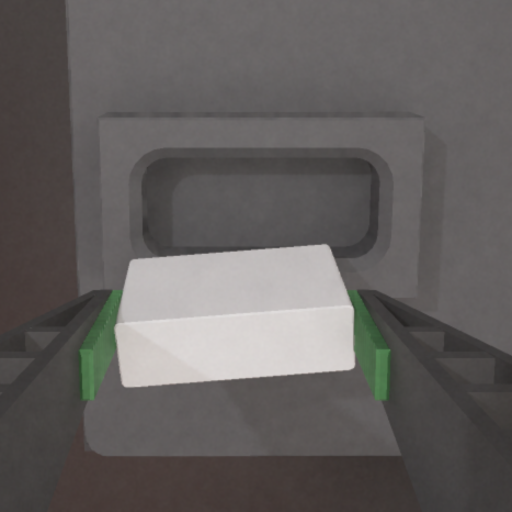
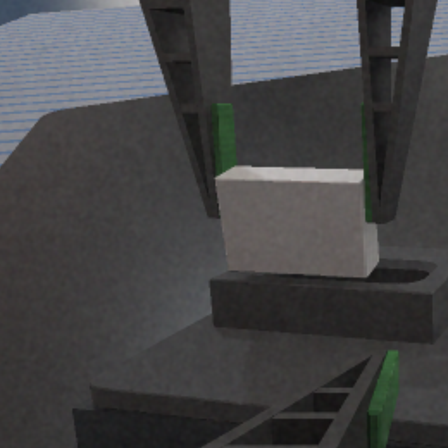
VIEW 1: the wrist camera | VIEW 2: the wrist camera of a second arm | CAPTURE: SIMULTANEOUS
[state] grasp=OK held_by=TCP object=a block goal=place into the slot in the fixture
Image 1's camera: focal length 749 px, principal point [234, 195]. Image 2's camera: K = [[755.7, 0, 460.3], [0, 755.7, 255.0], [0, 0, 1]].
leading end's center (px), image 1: [231, 279]
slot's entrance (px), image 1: [261, 211]
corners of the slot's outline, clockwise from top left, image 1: [139, 159], [383, 159], [379, 261], [141, 261]
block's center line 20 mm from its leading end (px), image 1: [235, 338]
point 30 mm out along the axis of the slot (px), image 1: [270, 259]
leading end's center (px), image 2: [304, 266]
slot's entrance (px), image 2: [343, 268]
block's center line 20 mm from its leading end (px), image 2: [295, 185]
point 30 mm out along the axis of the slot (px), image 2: [337, 148]
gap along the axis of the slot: 3.2 mm
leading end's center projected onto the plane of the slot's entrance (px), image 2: [305, 278]
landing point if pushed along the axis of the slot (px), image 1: [231, 274]
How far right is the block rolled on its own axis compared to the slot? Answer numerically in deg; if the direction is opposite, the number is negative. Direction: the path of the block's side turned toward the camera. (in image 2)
4.2
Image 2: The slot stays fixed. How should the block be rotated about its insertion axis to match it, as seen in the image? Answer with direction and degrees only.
clockwise 4.2 degrees
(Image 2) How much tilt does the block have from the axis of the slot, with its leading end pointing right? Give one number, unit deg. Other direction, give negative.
2.0
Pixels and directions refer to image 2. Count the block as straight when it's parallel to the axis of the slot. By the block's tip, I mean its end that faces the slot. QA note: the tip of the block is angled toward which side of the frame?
Right
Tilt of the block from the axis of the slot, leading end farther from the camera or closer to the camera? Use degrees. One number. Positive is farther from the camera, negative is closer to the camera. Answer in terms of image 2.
7.8
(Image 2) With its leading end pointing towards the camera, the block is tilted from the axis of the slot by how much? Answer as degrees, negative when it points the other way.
-7.8
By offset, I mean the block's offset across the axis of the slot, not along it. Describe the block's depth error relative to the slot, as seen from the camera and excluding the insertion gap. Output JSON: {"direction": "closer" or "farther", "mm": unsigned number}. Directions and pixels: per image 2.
{"direction": "closer", "mm": 8.1}
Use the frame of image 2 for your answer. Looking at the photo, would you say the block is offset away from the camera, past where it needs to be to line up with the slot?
No
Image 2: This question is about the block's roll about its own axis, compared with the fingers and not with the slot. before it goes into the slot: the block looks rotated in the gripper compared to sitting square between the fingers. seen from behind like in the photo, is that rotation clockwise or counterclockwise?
counterclockwise
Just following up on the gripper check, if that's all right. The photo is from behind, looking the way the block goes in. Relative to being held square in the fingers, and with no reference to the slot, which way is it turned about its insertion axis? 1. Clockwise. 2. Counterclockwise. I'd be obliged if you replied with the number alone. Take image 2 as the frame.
2
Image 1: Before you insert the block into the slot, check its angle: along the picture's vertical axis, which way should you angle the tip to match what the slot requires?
Down
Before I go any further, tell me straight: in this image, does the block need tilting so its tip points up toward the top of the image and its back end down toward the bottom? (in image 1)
No
